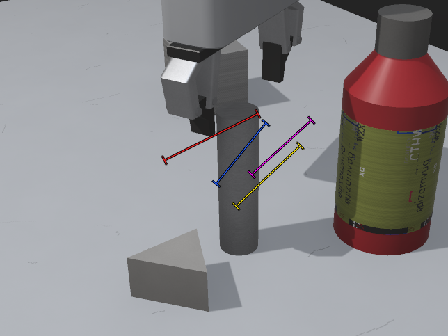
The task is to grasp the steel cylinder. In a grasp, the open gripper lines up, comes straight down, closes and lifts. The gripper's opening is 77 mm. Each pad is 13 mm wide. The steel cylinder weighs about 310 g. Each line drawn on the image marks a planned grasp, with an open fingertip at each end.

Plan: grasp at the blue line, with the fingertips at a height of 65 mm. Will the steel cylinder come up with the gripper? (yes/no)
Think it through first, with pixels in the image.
Open fingertips: (216, 183) and (265, 123)
Way in: clear.
The fingers overlap it by 26 mm from their tips.
Width at the pads: 23 mm
Once gripped, the pads press on it head-on.
Weight: about 310 g
Center of mass: (238, 181), 2 mm horizontally from the middle of where it's gripped
The pads can hold that.
Answer: yes
